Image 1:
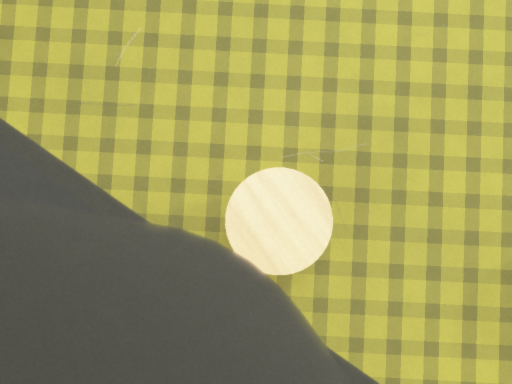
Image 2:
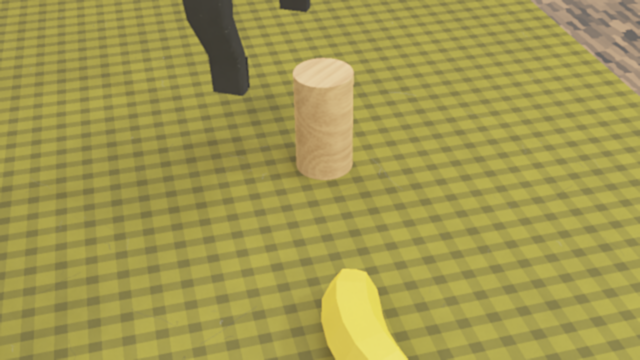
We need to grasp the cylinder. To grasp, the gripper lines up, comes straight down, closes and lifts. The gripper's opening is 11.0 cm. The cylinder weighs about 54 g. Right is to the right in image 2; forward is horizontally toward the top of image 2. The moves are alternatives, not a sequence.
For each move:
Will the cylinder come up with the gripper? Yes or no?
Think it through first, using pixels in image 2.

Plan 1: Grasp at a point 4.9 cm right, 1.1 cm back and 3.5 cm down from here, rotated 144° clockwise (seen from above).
Open fingertips: (314, 62) and (371, 140)
Their height above the table: 5.1 cm
Way in: clear.
The fingers overlap it by 2.2 cm from their tips.
Width at the pads: 3.8 cm
Once gripped, the pads press on it about 5° from head-on.
Weight: about 54 g
Center of mass: (323, 119), 1.2 cm horizontally from the middle of where it's gripped
The pads can hold that.
Answer: Yes

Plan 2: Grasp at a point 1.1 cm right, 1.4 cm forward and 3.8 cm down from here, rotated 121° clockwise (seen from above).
Open fingertips: (237, 57) and (338, 114)
Their height above the table: 4.8 cm
Way in: a finger hits the cylinder at (329, 87).
Answer: No
